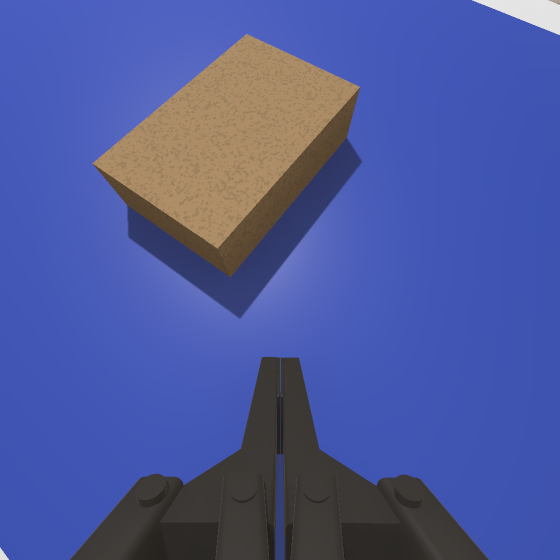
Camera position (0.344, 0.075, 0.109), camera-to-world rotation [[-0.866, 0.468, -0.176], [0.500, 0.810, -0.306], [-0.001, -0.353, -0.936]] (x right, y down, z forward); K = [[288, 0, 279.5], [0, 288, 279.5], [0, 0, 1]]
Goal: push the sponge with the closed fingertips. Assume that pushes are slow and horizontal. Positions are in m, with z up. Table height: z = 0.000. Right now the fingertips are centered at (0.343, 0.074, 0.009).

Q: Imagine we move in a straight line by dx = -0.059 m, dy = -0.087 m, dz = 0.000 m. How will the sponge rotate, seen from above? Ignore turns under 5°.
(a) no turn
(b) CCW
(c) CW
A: b

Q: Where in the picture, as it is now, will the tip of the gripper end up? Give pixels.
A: (295, 138)
